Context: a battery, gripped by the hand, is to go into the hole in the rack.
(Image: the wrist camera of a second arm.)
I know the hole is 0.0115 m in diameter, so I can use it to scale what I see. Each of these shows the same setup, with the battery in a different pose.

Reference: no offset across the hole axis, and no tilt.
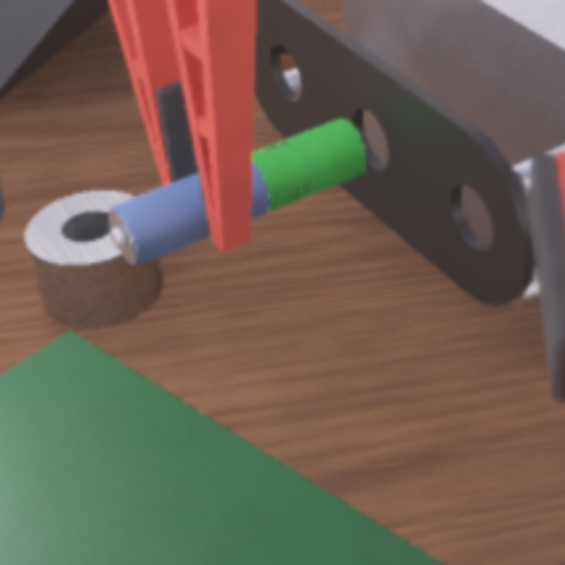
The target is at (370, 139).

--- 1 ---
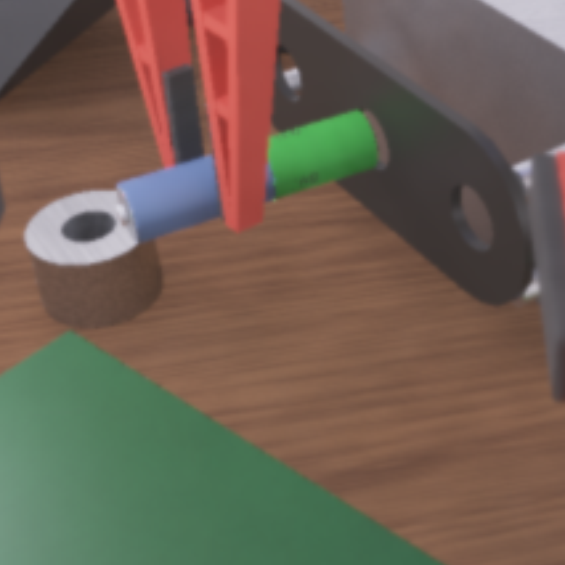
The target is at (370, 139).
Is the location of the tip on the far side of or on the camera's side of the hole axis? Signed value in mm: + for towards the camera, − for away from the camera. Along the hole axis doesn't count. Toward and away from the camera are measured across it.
+0.2
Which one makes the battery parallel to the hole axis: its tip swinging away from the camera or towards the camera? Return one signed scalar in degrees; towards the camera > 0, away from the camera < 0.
-6
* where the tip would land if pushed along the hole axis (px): (370, 137)

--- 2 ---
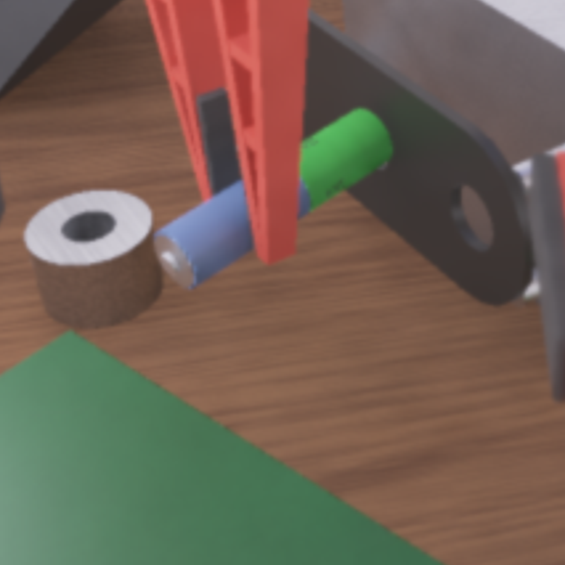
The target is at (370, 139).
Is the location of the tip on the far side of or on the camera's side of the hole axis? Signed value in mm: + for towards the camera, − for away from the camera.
+3.5
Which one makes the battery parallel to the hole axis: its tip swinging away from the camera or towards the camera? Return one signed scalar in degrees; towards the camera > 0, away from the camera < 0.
+8
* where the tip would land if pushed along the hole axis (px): (377, 133)

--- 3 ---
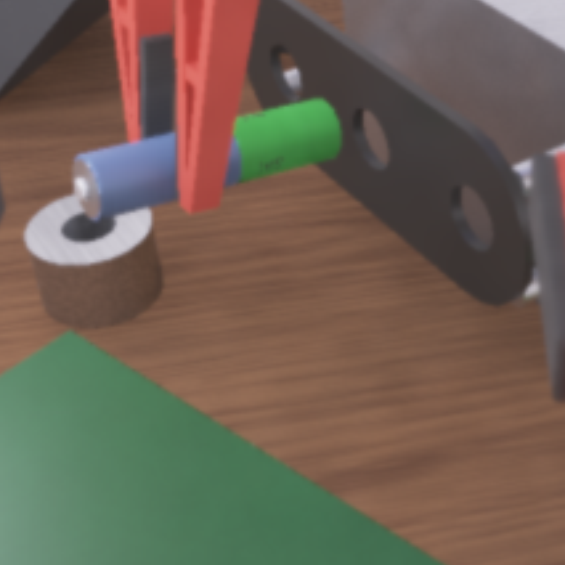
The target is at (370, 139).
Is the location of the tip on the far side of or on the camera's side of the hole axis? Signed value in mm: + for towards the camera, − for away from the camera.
+3.3
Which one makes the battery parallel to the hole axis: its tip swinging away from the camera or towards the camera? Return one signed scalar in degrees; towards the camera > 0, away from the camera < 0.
+7
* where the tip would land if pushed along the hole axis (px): (368, 112)

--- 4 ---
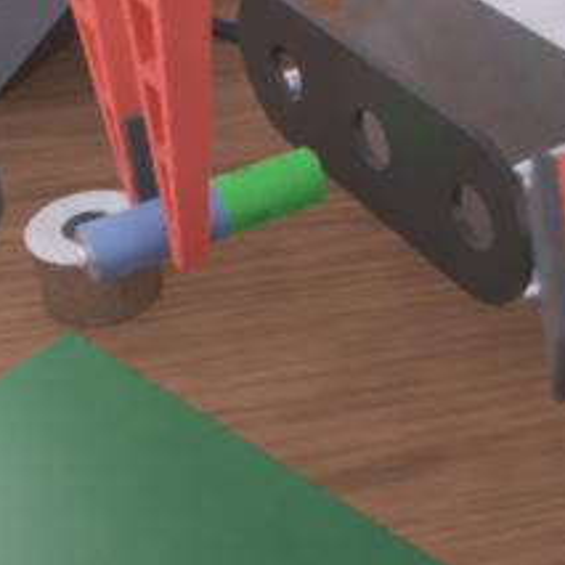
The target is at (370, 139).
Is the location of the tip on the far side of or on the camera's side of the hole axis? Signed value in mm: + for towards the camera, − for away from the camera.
-12.5
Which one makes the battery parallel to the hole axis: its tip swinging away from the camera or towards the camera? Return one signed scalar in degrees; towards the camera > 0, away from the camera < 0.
-1
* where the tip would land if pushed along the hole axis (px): (347, 161)

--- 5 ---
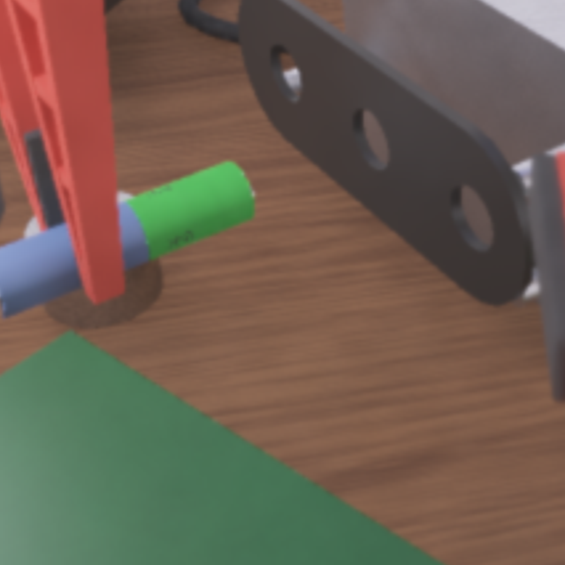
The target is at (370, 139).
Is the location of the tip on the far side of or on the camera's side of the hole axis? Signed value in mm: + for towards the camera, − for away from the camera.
0.0
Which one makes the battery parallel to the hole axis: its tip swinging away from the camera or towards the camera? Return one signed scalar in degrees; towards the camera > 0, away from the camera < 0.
0
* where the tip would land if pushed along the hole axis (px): (370, 139)

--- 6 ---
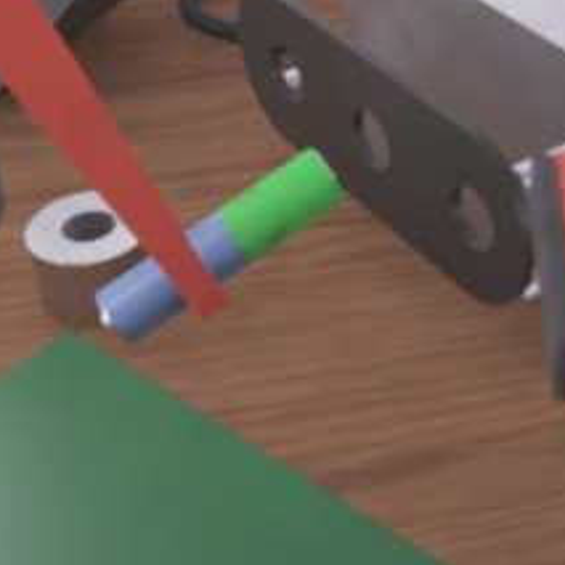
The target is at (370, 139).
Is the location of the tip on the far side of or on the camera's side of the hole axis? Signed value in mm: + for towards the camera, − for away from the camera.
+2.3
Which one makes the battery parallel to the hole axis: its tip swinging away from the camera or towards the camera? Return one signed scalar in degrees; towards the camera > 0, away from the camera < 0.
-17
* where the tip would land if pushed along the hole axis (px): (381, 151)

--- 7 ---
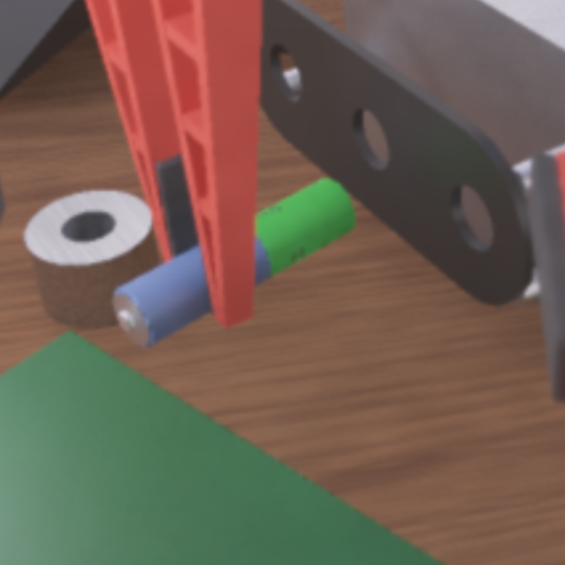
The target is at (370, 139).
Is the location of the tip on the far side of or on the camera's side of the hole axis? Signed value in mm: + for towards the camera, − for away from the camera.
-3.8
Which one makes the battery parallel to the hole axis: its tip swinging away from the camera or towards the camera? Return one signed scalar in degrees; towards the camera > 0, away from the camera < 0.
+9
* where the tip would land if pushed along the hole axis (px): (379, 187)
